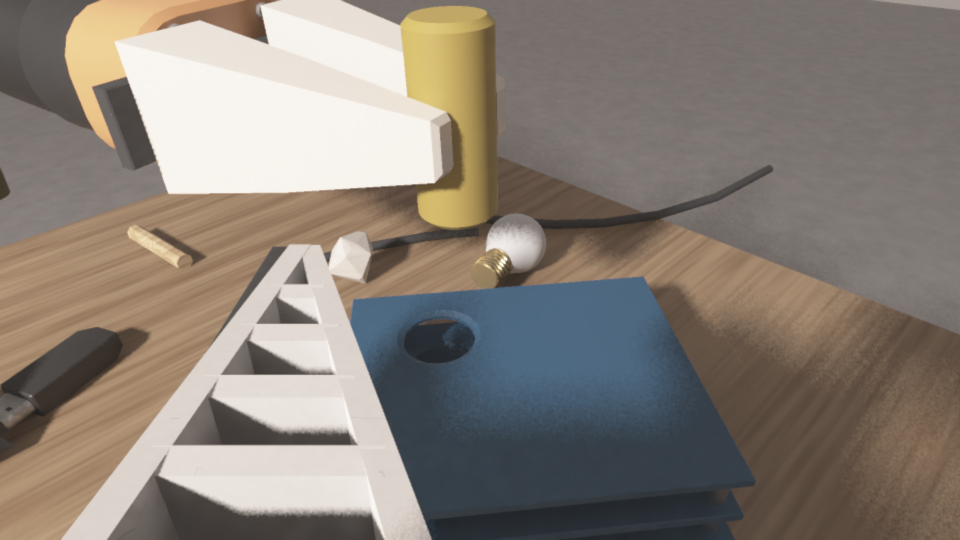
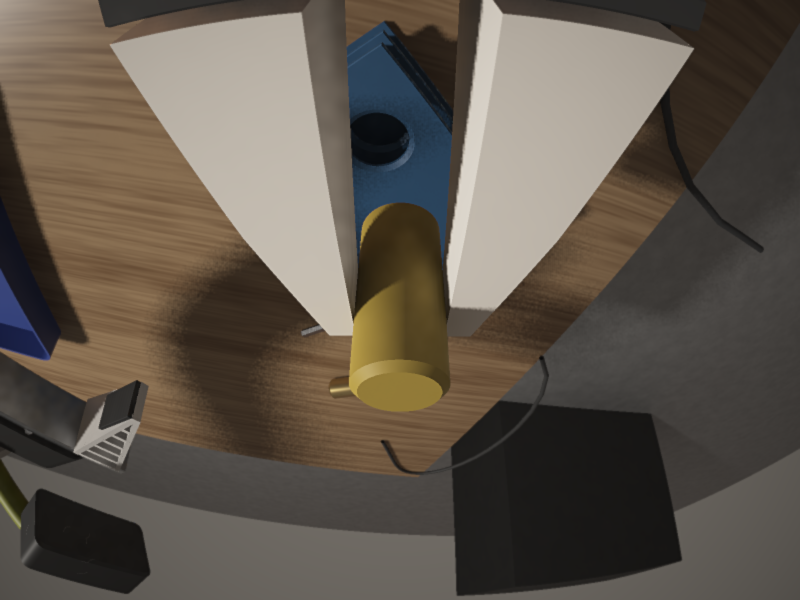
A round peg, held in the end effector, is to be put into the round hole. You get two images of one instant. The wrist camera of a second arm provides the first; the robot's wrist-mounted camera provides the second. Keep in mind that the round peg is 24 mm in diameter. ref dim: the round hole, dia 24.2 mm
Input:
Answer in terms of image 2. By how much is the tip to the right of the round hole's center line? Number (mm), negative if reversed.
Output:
9

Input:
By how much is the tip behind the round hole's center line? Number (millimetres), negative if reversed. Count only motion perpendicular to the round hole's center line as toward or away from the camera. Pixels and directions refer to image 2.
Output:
4

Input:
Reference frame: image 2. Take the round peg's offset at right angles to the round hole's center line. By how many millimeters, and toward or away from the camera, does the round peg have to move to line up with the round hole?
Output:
4 mm toward the camera.
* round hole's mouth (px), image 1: (439, 335)
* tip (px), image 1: (458, 213)
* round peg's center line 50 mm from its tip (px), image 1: (448, 42)
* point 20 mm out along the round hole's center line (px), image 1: (434, 287)
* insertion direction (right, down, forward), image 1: [0.03, 0.83, 0.56]
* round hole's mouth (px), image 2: (377, 142)
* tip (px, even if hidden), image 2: (400, 228)
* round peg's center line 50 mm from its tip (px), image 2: (399, 368)
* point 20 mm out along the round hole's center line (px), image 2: (374, 172)
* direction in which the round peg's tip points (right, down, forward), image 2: [0.01, -0.78, 0.63]
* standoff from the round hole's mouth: 44 mm
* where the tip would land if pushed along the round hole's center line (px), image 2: (401, 152)
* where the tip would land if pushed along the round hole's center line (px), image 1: (465, 324)
